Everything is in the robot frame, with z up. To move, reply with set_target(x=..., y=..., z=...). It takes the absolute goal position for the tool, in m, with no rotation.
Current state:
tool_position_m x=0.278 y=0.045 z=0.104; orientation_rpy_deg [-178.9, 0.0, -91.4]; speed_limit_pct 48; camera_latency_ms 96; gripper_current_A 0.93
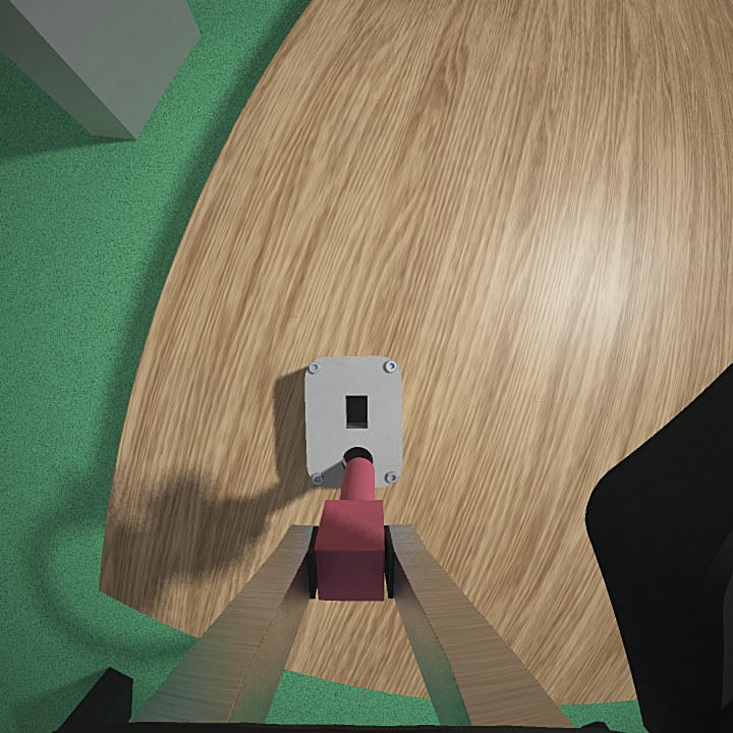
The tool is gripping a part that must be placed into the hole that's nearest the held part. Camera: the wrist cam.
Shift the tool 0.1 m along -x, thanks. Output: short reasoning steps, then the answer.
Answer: Now at x=0.278 y=0.045 z=0.104
Move by x=-0.100 y=0.000 z=0.000
x: 0.278 - 0.100 = 0.178
y: 0.045 + 0.000 = 0.045
z: 0.104 + 0.000 = 0.104
So: set_target(x=0.178, y=0.045, z=0.104)
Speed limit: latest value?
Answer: 48%
